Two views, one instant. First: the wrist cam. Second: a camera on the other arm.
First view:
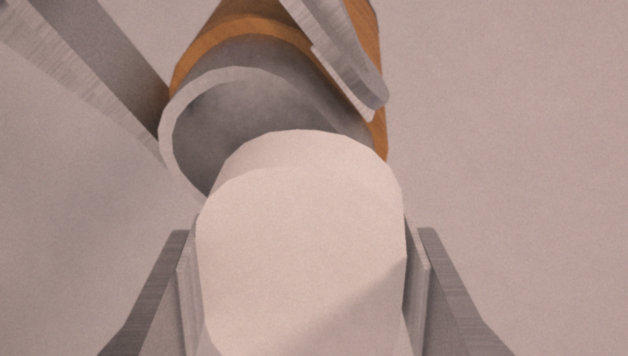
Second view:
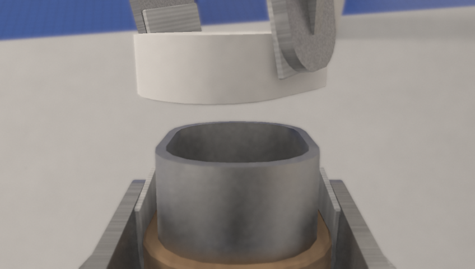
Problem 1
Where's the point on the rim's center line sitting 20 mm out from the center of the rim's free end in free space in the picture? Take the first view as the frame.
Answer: (255, 229)

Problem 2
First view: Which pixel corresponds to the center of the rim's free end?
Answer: (269, 173)

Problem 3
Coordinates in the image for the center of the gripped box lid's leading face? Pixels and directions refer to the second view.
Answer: (237, 87)

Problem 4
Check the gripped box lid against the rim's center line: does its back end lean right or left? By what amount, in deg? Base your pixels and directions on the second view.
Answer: left, 1°

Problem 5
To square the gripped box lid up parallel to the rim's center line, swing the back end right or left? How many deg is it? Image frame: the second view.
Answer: right, 1°

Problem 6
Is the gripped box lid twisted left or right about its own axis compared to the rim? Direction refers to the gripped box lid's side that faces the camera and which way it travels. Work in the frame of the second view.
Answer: left

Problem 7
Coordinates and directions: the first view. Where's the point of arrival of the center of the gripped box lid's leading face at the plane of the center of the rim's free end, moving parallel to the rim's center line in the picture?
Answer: (311, 213)

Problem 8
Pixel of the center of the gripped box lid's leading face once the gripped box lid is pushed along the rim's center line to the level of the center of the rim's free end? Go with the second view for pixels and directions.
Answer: (237, 128)

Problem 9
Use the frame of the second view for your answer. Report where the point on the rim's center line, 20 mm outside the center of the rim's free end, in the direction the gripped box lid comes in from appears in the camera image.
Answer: (237, 54)

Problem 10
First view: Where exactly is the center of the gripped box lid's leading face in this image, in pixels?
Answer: (307, 245)

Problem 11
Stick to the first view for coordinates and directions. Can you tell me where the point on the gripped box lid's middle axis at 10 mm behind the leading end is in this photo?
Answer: (302, 275)

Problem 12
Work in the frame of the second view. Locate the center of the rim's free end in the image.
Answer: (237, 138)

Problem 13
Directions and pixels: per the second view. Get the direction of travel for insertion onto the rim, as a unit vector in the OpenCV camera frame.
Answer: [0.00, 0.98, 0.19]

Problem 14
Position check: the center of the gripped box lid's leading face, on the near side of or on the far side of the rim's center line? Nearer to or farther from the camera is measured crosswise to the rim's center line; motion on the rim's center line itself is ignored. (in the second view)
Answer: far side

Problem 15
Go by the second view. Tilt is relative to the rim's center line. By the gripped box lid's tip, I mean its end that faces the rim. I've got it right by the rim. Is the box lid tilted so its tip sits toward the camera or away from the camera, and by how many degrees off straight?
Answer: Tip away from the camera, 3°

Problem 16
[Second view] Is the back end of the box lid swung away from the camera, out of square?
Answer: No

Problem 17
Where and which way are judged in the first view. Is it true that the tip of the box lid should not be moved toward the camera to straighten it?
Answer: No

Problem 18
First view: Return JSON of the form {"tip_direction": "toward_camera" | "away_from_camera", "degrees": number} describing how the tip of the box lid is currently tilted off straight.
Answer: {"tip_direction": "away_from_camera", "degrees": 3}
